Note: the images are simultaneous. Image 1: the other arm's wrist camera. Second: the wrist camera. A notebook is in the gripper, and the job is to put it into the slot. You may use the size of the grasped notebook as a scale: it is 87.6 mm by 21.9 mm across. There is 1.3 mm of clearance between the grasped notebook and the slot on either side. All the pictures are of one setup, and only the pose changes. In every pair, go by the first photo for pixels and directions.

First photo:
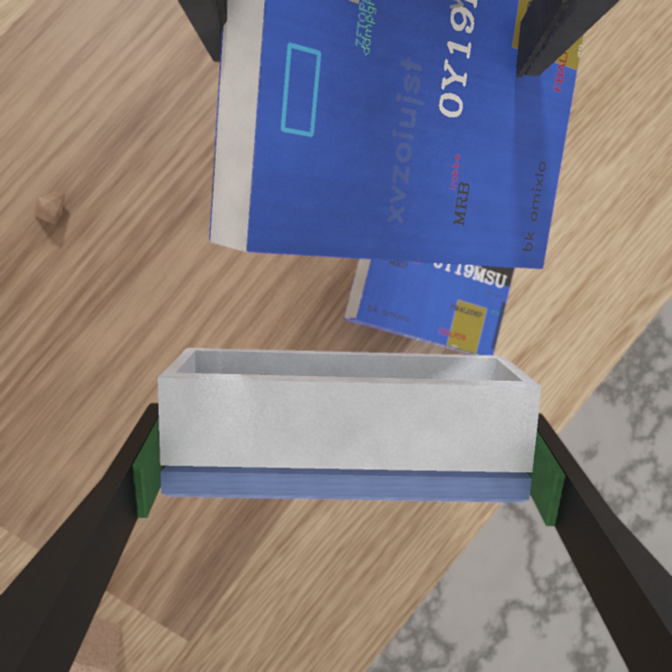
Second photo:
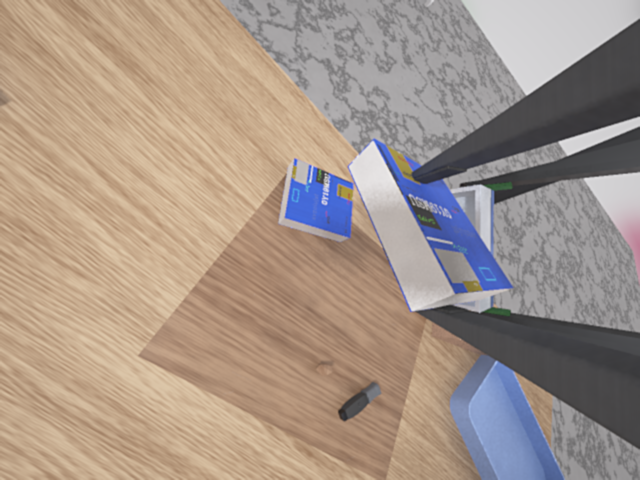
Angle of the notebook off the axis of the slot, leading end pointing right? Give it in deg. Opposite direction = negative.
-4
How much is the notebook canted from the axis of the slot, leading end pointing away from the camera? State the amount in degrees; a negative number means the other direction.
0
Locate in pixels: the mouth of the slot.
(348, 364)

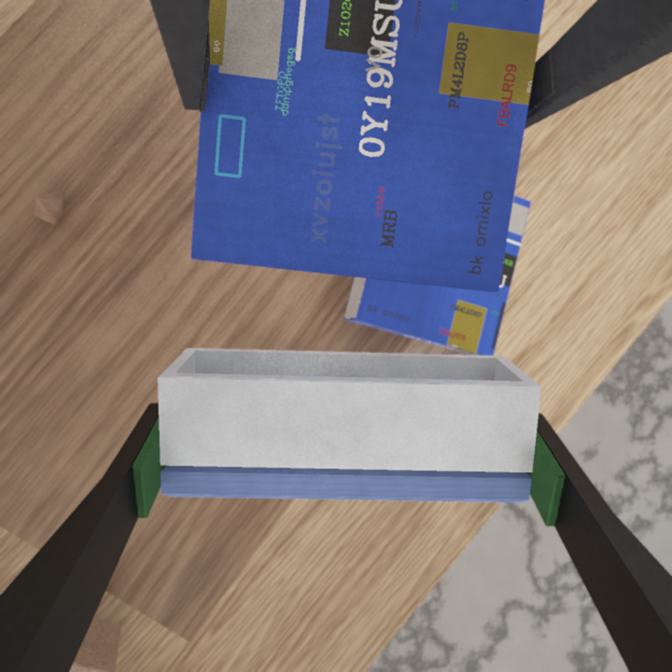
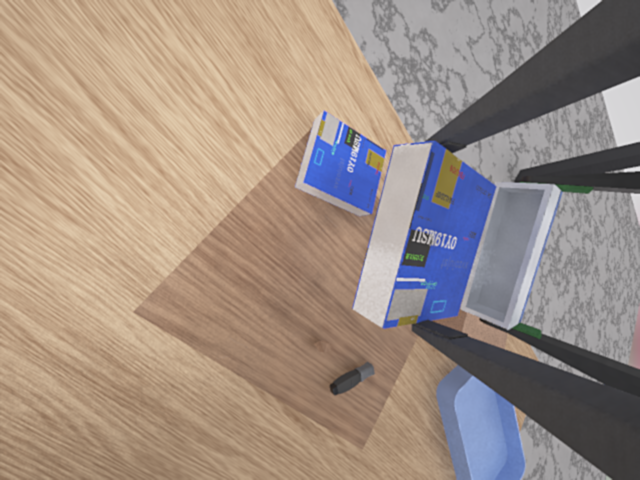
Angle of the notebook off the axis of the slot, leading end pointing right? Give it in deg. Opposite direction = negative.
-5
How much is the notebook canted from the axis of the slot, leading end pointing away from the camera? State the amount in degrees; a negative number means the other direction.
-2
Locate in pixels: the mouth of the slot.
(348, 364)

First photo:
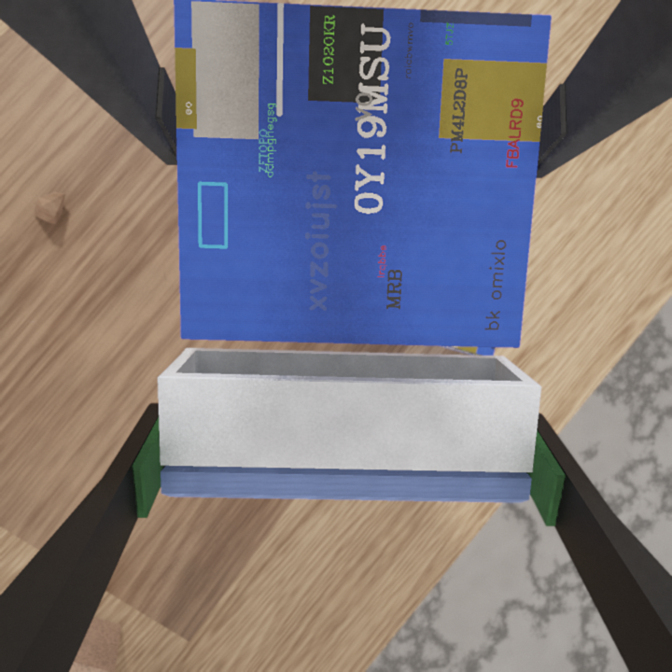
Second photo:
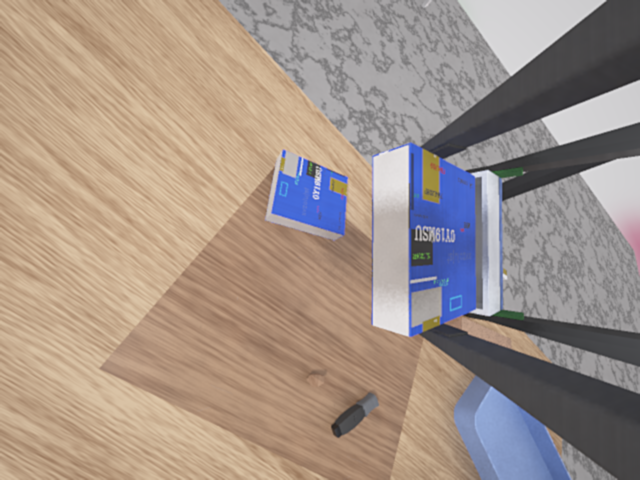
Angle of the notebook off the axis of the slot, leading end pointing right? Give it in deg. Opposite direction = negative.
0
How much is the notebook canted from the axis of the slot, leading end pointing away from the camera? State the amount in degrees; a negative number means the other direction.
0
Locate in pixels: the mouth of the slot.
(348, 364)

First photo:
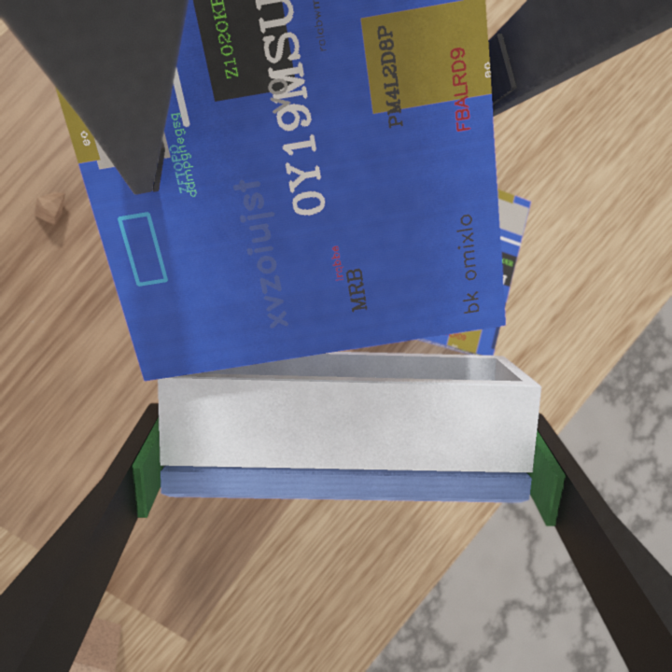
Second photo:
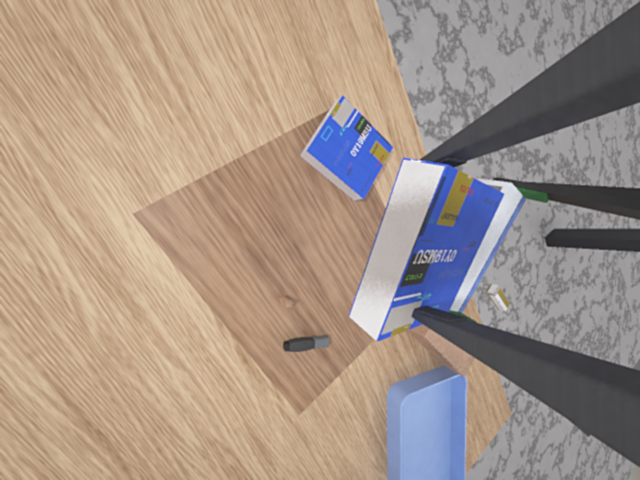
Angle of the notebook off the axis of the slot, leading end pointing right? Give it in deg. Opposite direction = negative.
11
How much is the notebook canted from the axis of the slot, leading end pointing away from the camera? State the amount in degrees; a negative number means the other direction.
9
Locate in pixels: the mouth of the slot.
(348, 364)

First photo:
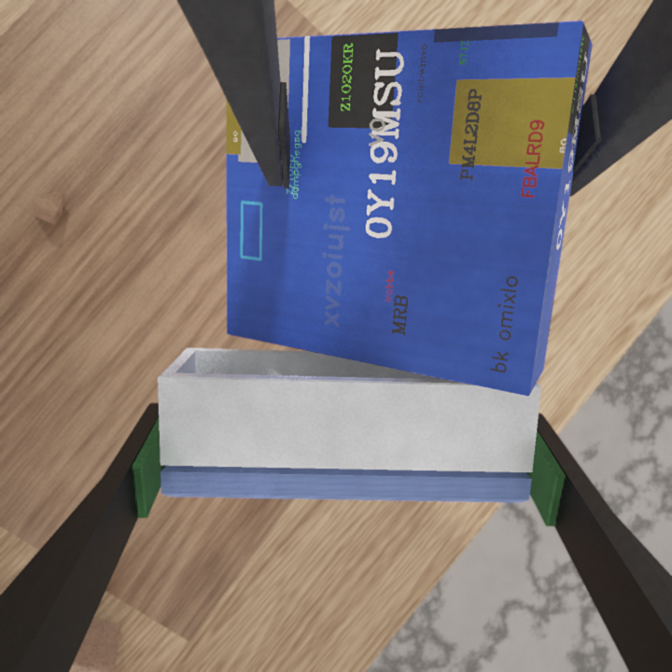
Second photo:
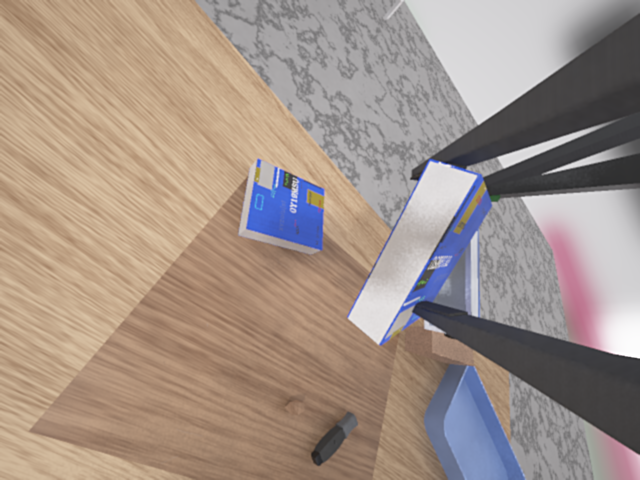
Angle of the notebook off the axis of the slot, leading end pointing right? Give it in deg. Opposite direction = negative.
-1
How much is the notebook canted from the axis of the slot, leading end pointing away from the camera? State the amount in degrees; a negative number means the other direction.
4
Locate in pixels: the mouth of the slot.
(348, 364)
